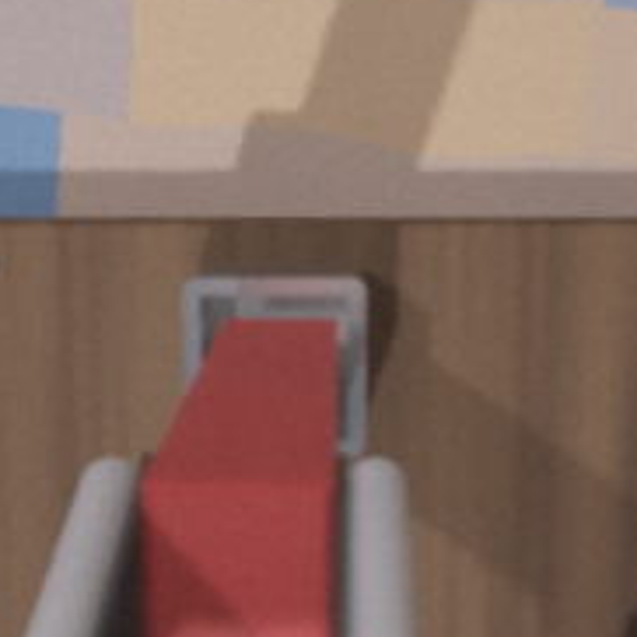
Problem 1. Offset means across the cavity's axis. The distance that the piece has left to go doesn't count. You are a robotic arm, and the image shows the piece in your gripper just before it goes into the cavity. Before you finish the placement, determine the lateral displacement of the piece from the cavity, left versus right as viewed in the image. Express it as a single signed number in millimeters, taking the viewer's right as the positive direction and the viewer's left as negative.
+1.1 mm
